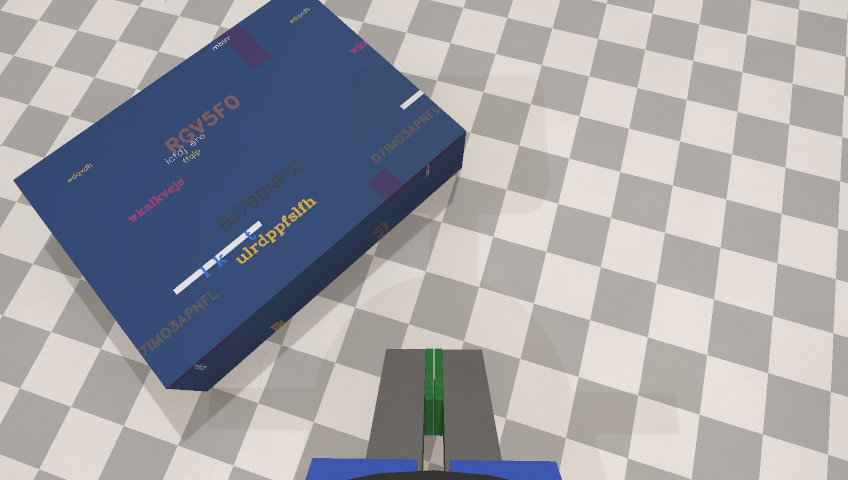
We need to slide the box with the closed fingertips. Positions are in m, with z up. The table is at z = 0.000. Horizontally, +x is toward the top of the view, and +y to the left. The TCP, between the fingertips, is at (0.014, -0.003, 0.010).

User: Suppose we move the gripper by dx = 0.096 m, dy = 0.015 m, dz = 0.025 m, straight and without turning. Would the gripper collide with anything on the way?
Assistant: Yes

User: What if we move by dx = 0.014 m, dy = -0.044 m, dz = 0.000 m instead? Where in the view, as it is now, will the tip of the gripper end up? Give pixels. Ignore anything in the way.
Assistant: (576, 316)

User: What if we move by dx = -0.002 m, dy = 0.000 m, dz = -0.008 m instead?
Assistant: (434, 371)
